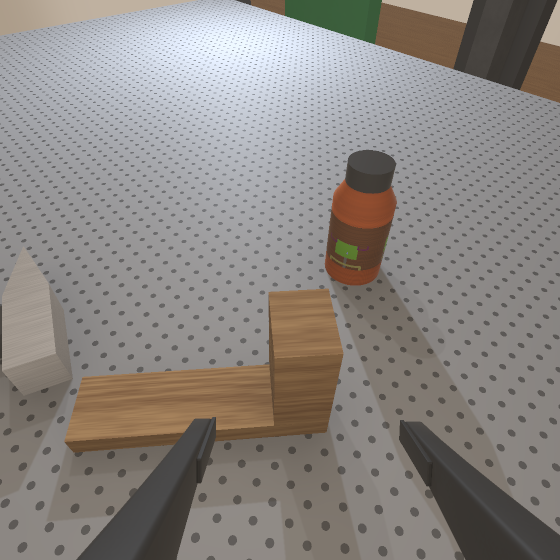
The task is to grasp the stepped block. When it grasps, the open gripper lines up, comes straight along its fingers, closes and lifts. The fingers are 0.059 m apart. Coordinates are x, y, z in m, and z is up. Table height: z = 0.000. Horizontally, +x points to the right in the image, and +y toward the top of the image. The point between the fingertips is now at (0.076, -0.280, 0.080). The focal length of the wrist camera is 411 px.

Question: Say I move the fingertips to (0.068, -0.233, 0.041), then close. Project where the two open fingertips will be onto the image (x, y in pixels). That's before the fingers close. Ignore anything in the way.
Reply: (218, 366) and (344, 368)

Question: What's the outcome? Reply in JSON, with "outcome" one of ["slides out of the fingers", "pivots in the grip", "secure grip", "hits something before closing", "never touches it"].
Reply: {"outcome": "secure grip"}

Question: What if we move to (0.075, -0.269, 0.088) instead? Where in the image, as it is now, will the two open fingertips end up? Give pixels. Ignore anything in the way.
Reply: (213, 385) and (393, 388)

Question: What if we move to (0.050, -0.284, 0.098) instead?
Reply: (114, 413) and (323, 416)

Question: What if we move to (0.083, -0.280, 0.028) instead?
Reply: (245, 482) and (387, 484)

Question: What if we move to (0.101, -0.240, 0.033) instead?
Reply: (288, 389) and (413, 391)
